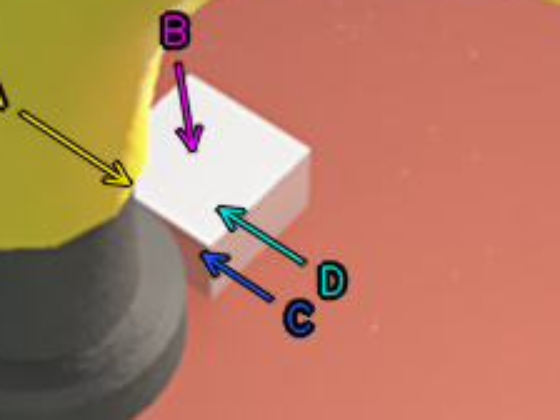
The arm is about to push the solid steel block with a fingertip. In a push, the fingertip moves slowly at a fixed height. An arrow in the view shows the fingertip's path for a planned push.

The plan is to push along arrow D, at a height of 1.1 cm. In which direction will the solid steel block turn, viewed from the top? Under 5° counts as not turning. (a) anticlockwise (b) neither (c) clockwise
b
